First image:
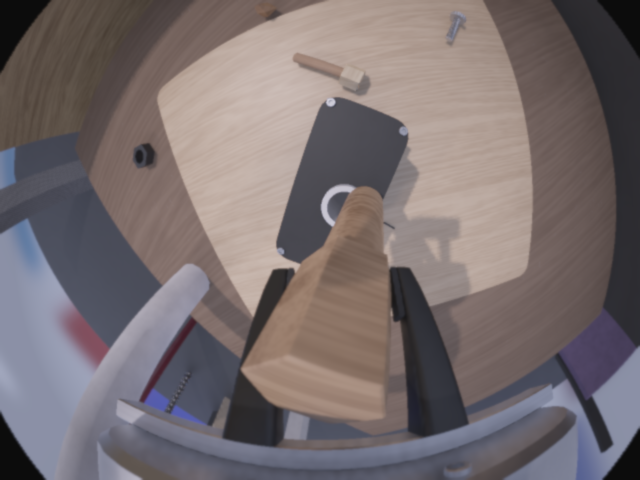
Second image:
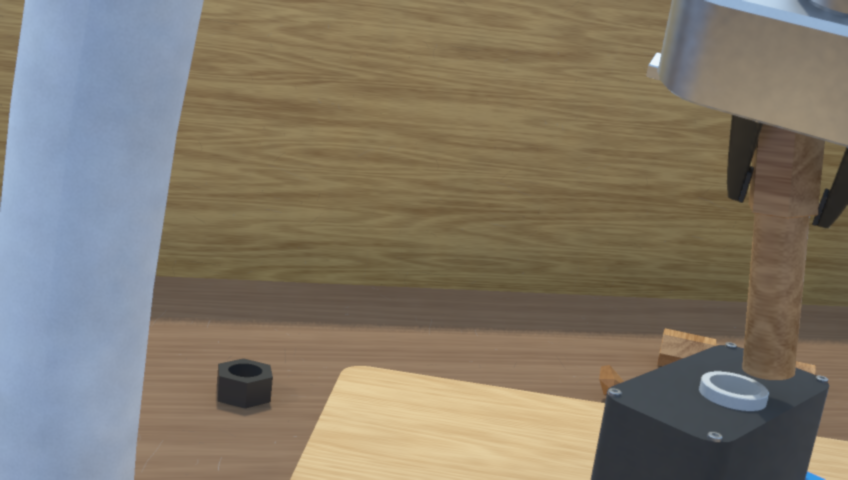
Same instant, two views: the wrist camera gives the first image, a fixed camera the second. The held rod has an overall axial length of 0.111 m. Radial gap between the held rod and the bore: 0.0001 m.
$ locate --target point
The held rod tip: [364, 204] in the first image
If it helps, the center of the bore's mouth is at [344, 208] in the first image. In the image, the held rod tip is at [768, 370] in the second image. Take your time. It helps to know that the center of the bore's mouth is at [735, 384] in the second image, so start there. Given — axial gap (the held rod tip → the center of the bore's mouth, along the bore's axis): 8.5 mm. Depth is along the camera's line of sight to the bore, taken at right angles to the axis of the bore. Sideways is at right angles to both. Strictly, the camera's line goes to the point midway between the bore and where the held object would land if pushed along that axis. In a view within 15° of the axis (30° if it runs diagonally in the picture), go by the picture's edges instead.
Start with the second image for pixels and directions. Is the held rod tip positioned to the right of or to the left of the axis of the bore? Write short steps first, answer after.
Tip at [768, 370], bore at [735, 384]
Gap along the axis ≈ 8.5 mm
Pushed straight in, it lands at [764, 388]
Its miss has a component of 29.1 px to the right
Scale that way ≈ 2.42 px/mm
Offset = 29.1 / 2.42 = 12.0 mm
Answer: right

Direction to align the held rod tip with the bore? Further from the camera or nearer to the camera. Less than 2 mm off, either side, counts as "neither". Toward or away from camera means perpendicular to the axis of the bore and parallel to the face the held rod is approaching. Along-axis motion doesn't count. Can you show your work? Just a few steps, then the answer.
The second image: tip at [768, 370], bore at [735, 384]
The first image: tip at [364, 204], bore at [344, 208]
Let g be the gap along the axis, d the offset away from the second image's camera, and s the offset to the right in the second image
s ≈ 12.0 mm
In the second image it looks 9.6 mm out along the axis: 0.94 g + 0.34 d = 9.6
In the first image it looks -3.2 mm out along the axis: 0.28 g - 0.96 d - 0.06 s = -3.2
Solving: g = 8.4 mm, d = 5.0 mm
Answer: nearer
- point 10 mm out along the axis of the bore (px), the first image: [343, 213]
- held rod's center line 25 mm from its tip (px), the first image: [361, 220]
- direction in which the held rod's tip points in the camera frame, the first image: [0.23, -0.46, 0.86]
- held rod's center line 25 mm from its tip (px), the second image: [773, 316]
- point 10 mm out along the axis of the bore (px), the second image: [739, 363]
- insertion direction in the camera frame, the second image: [-0.13, 0.95, 0.27]
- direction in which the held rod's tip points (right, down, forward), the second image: [0.01, 0.96, 0.27]
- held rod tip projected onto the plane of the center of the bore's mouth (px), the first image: [363, 200]

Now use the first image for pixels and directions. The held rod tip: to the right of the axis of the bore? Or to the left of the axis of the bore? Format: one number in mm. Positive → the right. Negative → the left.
12.4
